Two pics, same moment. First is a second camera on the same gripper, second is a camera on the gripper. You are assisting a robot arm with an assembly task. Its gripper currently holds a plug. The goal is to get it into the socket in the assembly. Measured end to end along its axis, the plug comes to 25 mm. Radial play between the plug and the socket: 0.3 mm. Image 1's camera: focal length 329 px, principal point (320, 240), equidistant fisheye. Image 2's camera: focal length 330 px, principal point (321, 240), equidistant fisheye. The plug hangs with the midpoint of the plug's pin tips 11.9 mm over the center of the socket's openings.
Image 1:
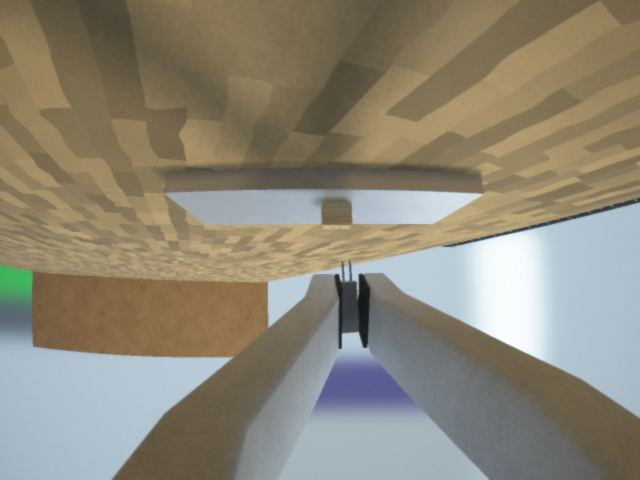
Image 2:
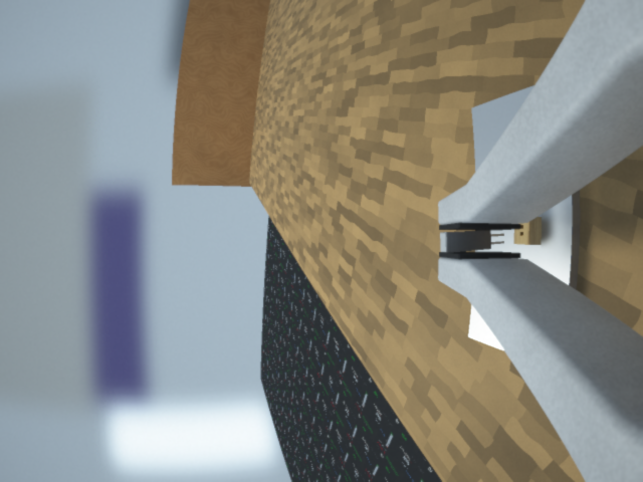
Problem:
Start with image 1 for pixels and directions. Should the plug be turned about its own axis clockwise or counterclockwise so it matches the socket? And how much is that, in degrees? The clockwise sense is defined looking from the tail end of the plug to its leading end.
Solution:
Can't tell exactly from this view: somewhere between 14.0° clockwise and 19.0° counterclockwise. I'd look again from closer, or from another side.
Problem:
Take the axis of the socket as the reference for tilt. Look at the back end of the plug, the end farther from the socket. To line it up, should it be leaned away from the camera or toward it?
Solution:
Toward it
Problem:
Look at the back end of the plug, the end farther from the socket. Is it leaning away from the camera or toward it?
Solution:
Away
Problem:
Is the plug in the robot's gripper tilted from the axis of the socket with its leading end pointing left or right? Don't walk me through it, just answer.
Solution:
left
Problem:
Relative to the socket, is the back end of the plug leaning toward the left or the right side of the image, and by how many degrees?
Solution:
Toward the right side, 2.2 degrees
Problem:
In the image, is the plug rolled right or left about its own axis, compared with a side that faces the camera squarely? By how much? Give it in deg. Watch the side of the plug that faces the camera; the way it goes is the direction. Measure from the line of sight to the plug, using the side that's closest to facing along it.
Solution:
Can't tell exactly from this view: somewhere between 14.0° left and 35.0° right. A closer look or another angle would help.
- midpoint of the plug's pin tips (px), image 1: (346, 260)
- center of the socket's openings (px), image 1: (336, 227)
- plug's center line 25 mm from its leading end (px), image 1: (350, 331)
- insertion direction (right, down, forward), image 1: [-0.02, -0.99, 0.17]
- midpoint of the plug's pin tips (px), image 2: (503, 238)
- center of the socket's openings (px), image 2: (521, 230)
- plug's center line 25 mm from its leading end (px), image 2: (443, 242)
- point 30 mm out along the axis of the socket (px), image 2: (465, 228)
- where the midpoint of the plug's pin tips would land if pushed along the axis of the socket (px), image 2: (523, 238)
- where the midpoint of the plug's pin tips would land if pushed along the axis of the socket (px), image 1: (345, 226)
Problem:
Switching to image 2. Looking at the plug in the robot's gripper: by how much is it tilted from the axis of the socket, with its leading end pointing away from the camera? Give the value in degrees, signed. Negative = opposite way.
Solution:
-8.3
